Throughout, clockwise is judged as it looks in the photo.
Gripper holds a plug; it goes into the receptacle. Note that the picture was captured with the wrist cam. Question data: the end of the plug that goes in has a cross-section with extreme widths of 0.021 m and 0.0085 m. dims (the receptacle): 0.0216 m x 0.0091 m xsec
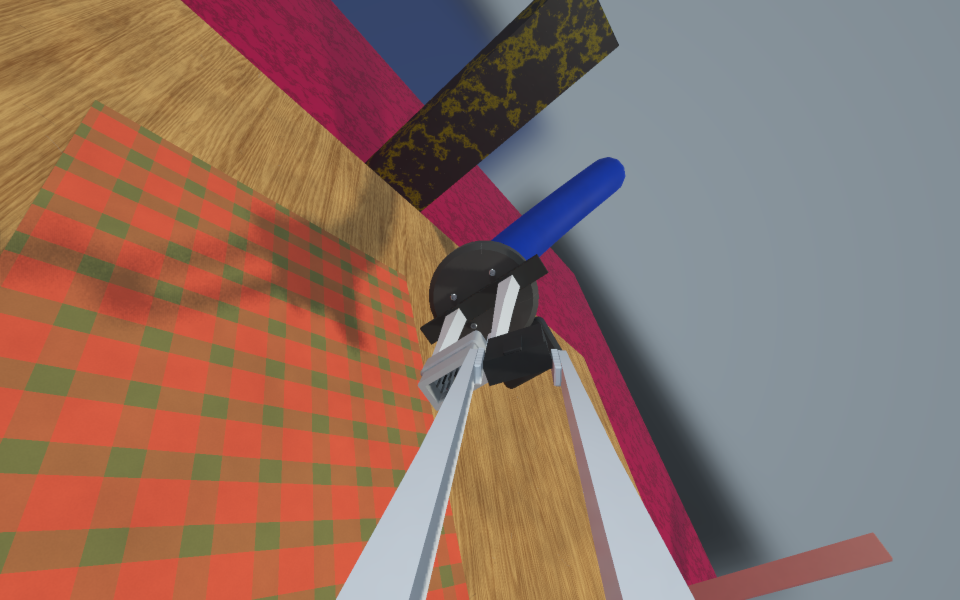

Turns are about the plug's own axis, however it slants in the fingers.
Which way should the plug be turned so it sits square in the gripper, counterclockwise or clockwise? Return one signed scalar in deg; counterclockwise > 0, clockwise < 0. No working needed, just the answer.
-19
